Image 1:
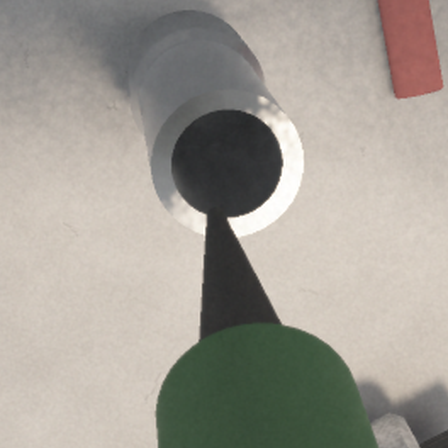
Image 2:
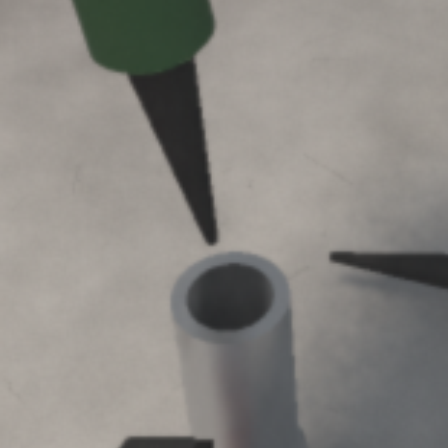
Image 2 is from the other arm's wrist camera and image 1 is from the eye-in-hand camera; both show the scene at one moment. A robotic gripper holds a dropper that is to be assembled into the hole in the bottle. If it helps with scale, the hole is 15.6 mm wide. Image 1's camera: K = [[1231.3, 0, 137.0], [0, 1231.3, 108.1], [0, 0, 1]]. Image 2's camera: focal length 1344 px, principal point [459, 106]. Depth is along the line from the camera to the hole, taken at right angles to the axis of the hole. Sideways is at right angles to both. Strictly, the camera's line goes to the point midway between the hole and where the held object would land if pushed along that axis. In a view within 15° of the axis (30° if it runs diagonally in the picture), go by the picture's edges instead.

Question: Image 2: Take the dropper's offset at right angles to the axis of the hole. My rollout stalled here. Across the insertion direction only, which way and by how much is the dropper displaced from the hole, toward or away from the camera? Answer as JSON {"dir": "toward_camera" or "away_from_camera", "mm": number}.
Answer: {"dir": "away_from_camera", "mm": 4.5}
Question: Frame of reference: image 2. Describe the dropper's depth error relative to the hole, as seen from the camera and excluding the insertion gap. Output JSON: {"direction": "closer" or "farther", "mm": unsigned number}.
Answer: {"direction": "farther", "mm": 4.5}
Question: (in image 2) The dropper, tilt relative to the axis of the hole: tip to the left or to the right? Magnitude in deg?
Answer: Right, 7 degrees
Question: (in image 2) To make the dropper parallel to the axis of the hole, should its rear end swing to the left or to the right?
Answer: Right
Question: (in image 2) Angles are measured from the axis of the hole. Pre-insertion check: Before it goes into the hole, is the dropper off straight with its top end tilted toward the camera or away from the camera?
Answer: Its top end is tilted 5° away from the camera.
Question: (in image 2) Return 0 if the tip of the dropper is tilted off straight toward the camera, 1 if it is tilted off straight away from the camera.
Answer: 0
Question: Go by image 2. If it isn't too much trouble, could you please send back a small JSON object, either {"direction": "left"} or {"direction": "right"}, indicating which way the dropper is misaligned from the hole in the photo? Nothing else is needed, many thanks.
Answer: {"direction": "left"}
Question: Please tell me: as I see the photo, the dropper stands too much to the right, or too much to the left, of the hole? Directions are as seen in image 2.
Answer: Too much to the left
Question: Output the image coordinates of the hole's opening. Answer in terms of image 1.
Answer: [227, 164]
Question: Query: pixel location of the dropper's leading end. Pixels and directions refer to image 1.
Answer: [215, 215]
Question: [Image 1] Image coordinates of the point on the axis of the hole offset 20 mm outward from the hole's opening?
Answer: [244, 204]
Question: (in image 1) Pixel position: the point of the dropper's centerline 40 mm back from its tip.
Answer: [251, 384]
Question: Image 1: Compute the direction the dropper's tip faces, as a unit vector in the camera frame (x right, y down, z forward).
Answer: [-0.03, -0.34, 0.94]
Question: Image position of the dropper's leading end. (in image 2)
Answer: [212, 240]
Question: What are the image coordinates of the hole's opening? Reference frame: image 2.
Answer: [230, 296]
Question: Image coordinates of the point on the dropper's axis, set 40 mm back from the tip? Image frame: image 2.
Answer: [159, 59]
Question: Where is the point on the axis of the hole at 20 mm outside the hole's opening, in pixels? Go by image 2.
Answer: [222, 220]
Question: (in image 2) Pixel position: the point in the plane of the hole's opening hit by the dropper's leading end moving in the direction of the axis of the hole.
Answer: [216, 279]
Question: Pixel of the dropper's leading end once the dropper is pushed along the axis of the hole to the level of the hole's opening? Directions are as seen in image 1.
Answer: [208, 194]
